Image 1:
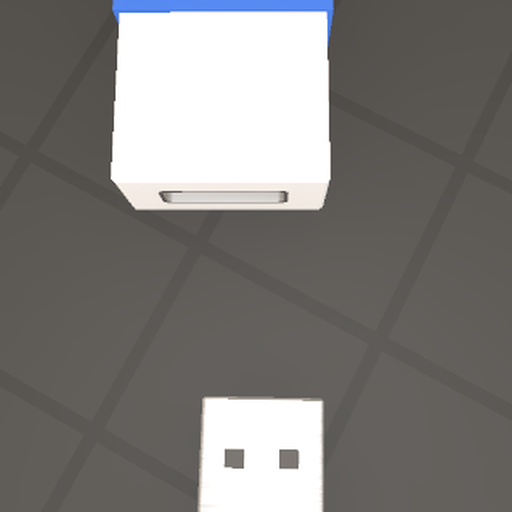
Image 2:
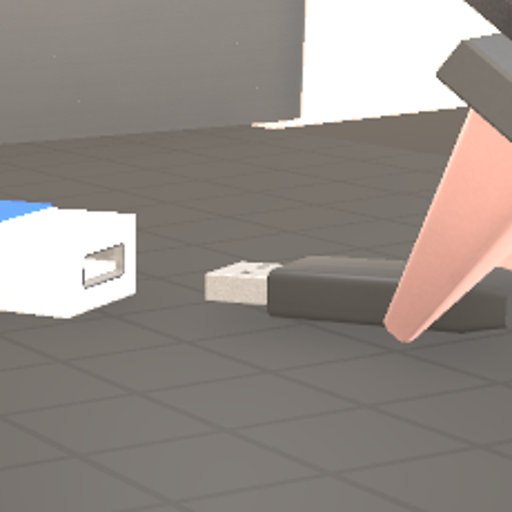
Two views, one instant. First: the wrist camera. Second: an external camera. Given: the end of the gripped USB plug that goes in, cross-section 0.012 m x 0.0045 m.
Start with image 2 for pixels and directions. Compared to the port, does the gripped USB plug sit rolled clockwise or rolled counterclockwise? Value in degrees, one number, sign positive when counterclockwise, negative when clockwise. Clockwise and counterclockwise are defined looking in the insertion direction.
-1
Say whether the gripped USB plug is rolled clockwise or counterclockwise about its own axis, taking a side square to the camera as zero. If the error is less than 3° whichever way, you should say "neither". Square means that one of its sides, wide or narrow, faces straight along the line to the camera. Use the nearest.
counterclockwise
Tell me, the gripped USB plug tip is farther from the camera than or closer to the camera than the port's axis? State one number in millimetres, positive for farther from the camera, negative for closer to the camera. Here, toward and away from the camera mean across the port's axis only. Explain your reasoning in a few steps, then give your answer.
Image 2: leading end at [223, 280], port at [104, 265]
Image 1: leading end at [263, 397], port at [224, 196]
Let g be the gap along the axis, d the offset away from image 2's camera, and s the offset downward in image 2
s ≈ 0.5 mm
In image 2 it looks 19.7 mm out along the axis: 0.86 g + 0.51 d = 19.7
In image 1 it looks 4.2 mm across the axis (right is positive): 0.98 d - 0.17 s = 4.2
Solving: g = 20.3 mm, d = 4.4 mm
Answer: +4.4
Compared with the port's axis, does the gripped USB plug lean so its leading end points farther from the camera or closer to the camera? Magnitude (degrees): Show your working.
Leading end at [223, 280]
30 mm back along its center line: [395, 293]
If it were straight, that would be at [396, 297]
The difference has a component of 2.1 px closer to the camera
At about 2.59 px/mm, that's 2.1 / 2.59 = 0.8 mm
Its tail end leans asin(0.8 / 30) = 2° that way, so its leading end points farther from the camera
Answer: farther, 2°
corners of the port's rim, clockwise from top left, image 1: [161, 191], [284, 191], [283, 201], [167, 202]
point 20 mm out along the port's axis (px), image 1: [221, 393]
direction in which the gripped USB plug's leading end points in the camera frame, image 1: [0.02, -0.95, 0.31]
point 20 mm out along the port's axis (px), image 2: [208, 276]
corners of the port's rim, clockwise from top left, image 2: [84, 257], [123, 244], [123, 273], [84, 287]
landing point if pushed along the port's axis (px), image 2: [116, 270]
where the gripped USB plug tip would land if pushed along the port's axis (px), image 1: [263, 199]
